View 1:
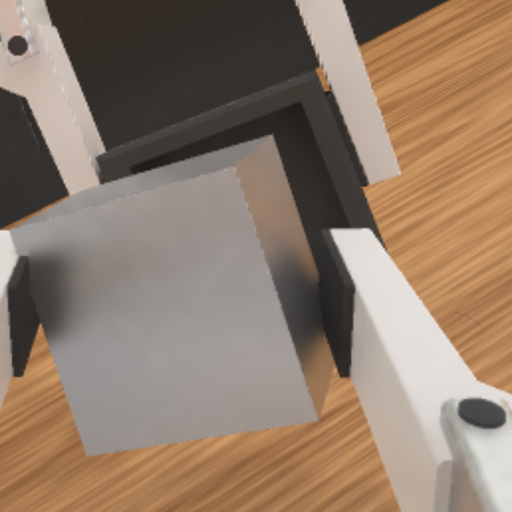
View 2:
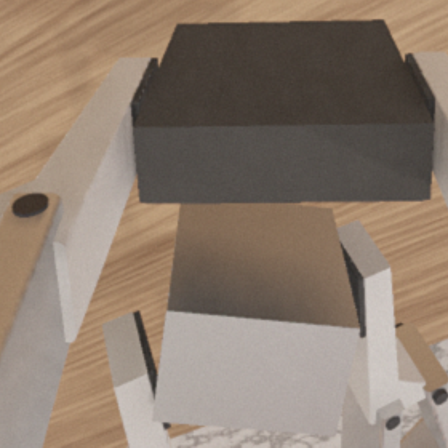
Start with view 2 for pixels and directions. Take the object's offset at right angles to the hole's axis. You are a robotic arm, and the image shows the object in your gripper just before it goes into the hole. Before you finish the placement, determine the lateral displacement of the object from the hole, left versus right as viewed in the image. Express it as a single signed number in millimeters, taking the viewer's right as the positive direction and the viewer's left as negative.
-6 mm
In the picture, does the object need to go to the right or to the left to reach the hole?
It needs to go to the right.
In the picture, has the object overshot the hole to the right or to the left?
It has overshot to the left.
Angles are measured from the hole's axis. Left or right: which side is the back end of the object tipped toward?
Left
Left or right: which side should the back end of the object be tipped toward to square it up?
Right
